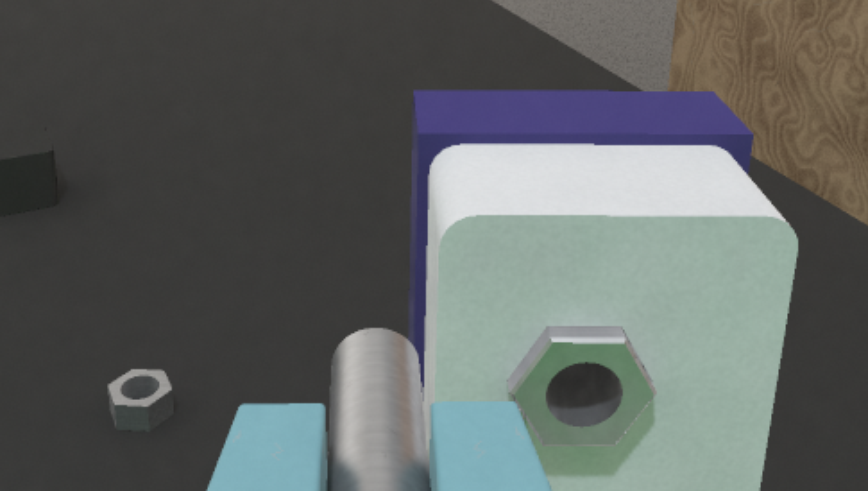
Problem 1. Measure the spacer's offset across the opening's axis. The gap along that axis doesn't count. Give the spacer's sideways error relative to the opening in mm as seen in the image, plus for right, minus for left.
-20.9 mm

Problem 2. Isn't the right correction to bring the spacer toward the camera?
No

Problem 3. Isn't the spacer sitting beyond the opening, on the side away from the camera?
No
